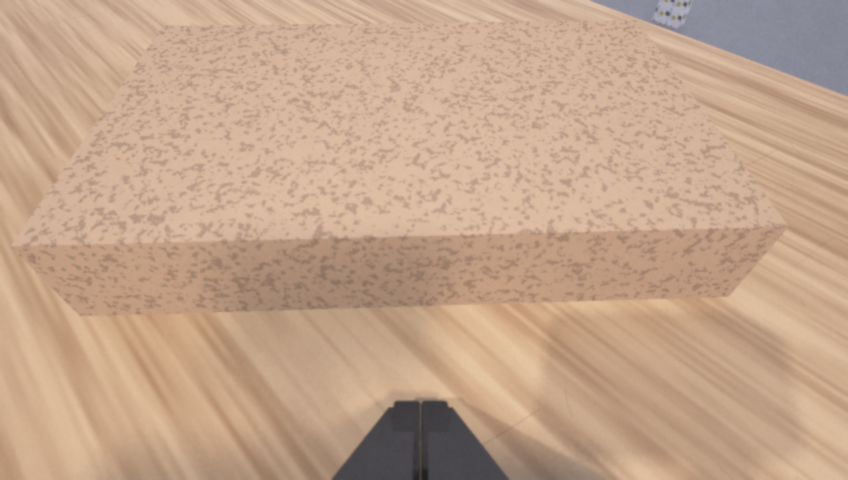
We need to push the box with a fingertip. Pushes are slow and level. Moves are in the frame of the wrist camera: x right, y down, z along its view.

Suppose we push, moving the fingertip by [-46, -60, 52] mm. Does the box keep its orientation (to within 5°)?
No.
